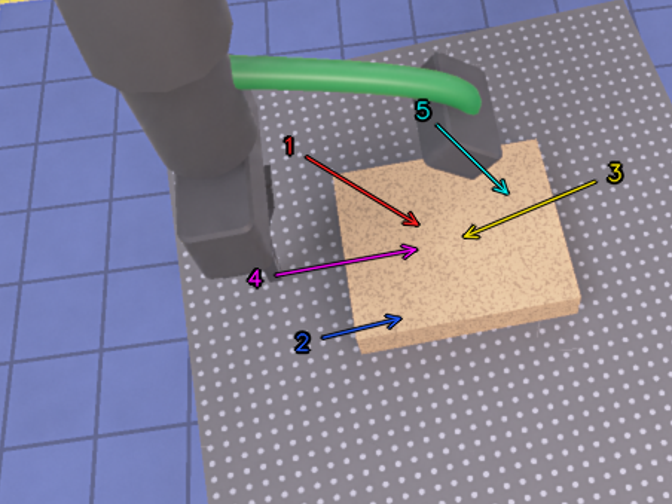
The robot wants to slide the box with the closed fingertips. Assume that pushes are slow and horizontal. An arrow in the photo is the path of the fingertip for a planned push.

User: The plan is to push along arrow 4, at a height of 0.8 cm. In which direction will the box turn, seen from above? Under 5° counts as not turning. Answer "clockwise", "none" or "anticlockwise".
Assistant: none
